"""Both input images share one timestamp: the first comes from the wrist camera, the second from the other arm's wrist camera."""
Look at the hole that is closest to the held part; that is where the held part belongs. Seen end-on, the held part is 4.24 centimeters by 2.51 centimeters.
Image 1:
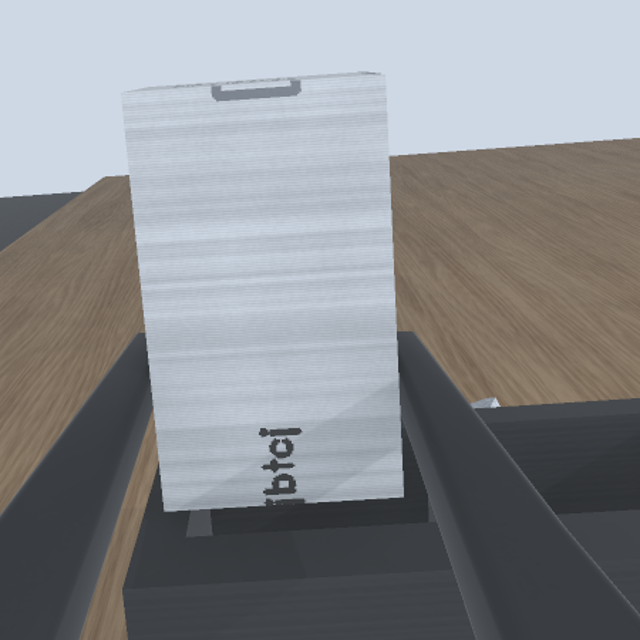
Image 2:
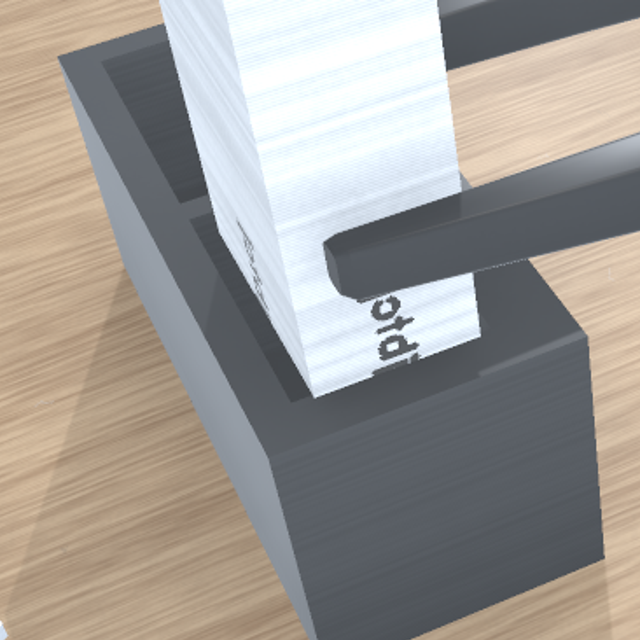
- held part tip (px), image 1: (282, 463)
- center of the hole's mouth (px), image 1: (318, 475)
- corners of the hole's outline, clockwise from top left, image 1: (203, 440), (425, 426), (464, 520), (185, 537)
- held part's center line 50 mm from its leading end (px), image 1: (264, 212)
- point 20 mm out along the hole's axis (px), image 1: (312, 379)
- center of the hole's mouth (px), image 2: (332, 271)
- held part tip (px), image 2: (344, 282)
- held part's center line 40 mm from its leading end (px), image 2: (297, 45)
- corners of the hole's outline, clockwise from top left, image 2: (188, 219), (368, 158), (490, 328), (291, 403)
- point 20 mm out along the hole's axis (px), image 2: (310, 162)
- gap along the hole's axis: 3 mm
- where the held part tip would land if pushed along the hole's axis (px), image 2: (347, 297)
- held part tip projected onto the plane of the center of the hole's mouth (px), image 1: (283, 477)

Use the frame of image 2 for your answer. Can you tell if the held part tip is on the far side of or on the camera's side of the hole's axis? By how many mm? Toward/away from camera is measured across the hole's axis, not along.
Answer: camera's side, 7 mm

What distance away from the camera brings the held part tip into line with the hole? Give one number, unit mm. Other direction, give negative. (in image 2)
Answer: +7

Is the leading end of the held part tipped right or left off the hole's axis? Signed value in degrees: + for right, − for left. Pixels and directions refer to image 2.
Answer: -0.2

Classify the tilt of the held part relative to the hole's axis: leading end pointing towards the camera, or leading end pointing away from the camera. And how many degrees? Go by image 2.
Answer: towards, 0.1°

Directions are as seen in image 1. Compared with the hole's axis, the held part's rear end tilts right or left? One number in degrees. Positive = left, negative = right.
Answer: -0.1
